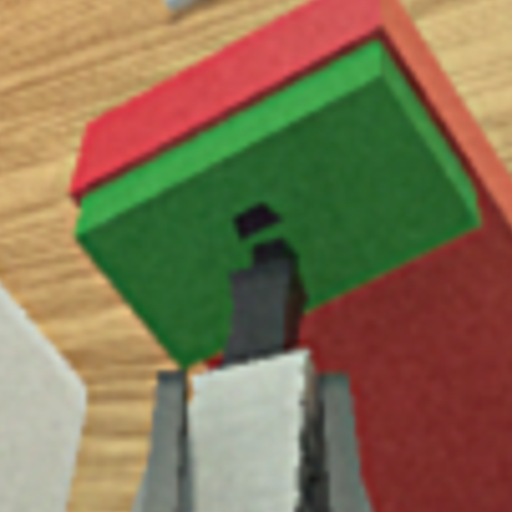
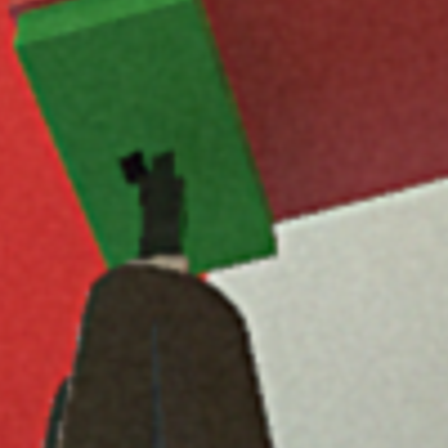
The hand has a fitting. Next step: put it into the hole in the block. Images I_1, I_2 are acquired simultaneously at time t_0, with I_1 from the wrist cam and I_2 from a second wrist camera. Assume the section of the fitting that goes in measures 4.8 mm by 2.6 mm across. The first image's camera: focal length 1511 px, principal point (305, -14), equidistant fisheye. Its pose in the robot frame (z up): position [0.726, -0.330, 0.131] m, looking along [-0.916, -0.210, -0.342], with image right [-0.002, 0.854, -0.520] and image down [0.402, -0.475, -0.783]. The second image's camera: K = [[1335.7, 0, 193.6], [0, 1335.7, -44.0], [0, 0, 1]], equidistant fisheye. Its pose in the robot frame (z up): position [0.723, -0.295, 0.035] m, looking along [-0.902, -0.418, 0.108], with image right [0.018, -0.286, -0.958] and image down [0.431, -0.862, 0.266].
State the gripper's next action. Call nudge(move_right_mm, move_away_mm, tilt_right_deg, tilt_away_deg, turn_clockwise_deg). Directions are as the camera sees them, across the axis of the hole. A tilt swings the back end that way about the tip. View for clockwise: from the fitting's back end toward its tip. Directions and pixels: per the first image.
nudge(-2.0, -2.8, 2, 0, -13)

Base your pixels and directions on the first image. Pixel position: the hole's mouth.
(254, 220)

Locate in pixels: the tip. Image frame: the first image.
(272, 249)

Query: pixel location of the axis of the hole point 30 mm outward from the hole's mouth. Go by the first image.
(243, 412)

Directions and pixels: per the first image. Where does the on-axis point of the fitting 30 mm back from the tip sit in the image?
(253, 445)

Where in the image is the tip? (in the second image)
(163, 166)

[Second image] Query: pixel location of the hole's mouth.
(134, 169)

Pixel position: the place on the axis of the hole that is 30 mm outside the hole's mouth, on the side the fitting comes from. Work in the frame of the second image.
(128, 347)

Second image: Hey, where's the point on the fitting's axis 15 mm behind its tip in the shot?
(161, 252)

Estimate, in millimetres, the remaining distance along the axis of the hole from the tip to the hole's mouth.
0.9 mm

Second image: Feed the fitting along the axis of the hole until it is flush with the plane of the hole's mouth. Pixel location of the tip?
(163, 162)

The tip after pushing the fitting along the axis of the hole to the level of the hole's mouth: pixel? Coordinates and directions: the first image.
(273, 244)
